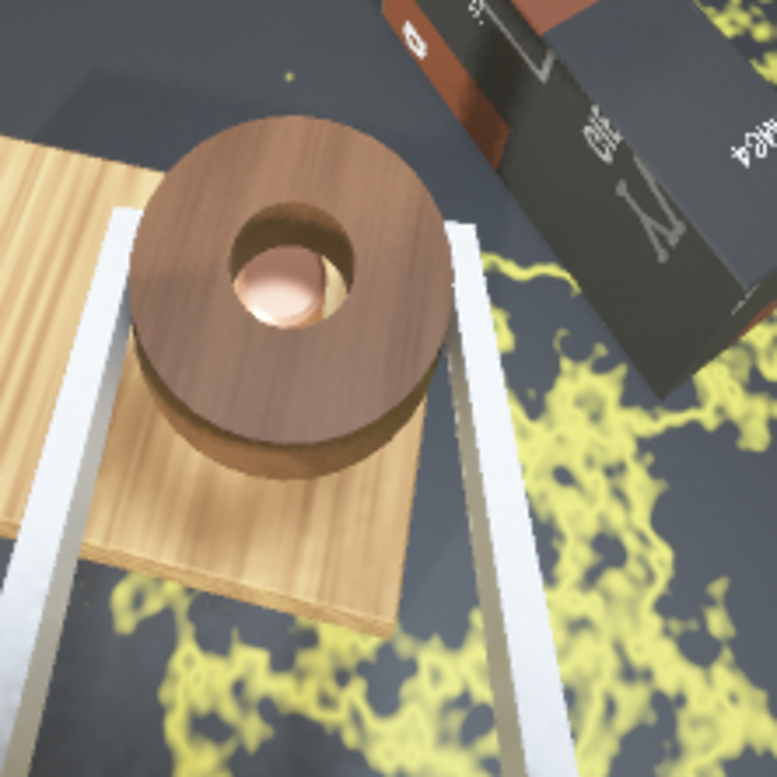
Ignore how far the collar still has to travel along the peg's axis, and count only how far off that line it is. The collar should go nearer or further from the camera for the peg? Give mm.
Further, 9.6 mm.
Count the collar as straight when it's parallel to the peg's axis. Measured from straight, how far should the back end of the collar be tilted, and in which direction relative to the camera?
6°, toward the camera
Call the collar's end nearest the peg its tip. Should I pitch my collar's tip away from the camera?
Yes.
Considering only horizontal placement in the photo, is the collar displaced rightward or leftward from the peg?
It's displaced rightward.
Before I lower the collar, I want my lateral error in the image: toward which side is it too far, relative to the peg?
The right.
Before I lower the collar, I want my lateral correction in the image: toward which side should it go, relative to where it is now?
The left.
